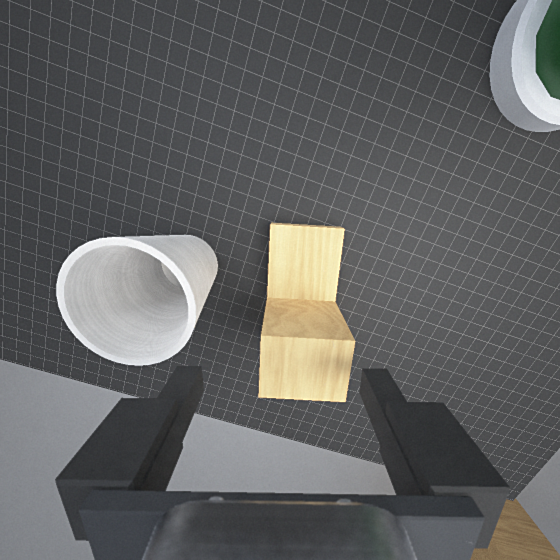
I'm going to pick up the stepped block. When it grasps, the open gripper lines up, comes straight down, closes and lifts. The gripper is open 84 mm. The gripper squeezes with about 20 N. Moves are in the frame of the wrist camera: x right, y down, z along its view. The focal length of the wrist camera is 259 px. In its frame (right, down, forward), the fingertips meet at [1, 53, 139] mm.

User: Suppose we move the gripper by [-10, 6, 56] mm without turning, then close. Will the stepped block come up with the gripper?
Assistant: No
